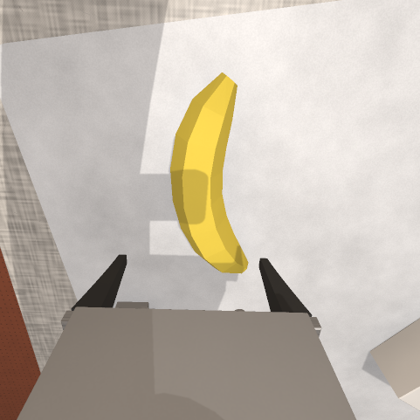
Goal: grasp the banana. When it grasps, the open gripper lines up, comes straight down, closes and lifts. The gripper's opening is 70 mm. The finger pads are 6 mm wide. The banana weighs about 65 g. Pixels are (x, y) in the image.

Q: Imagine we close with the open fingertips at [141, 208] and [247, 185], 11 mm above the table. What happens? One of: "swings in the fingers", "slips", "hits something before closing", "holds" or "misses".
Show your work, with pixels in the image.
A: Way in: clear.
The fingers overlap it by 16 mm from their tips.
Width at the pads: 32 mm
Once gripped, the pads press on it about 5° from head-on.
Weight: about 65 g
Center of mass: [206, 195], 6 mm horizontally from the middle of where it's gripped
The pads can hold that.
Answer: holds
